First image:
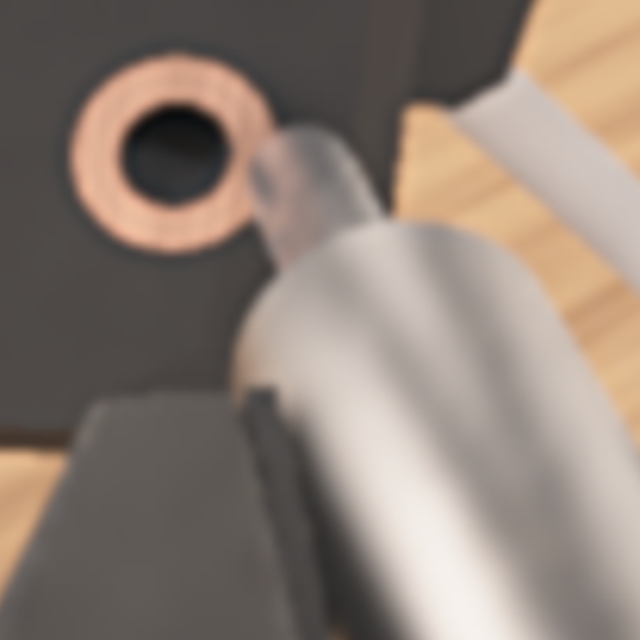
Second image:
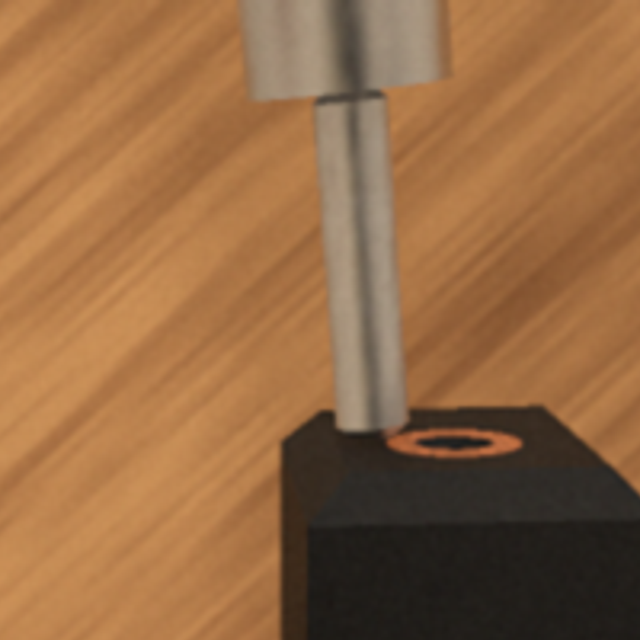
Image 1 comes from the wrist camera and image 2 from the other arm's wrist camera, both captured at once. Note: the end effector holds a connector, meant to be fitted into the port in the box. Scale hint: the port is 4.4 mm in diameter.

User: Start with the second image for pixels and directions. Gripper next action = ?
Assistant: Swing the connector's rear end 5° right, pivoting on its leading end. Move the connector 4.4 mm right. Then guide it straight in.
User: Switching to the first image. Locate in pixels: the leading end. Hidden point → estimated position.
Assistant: (296, 172)
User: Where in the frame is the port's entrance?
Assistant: (174, 154)
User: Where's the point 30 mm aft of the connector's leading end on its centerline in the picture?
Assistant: (480, 542)
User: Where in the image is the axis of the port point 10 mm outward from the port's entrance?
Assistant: (193, 261)
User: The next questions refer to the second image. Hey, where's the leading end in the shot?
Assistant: (373, 433)
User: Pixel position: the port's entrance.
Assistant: (454, 443)
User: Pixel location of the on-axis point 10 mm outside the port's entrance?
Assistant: (460, 256)
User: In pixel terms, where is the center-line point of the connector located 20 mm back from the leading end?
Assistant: (345, 47)
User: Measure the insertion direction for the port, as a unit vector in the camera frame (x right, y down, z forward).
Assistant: [0.02, 0.94, 0.35]
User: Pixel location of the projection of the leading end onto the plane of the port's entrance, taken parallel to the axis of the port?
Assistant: (372, 444)
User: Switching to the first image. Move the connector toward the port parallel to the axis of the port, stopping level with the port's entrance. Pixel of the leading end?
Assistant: (294, 165)
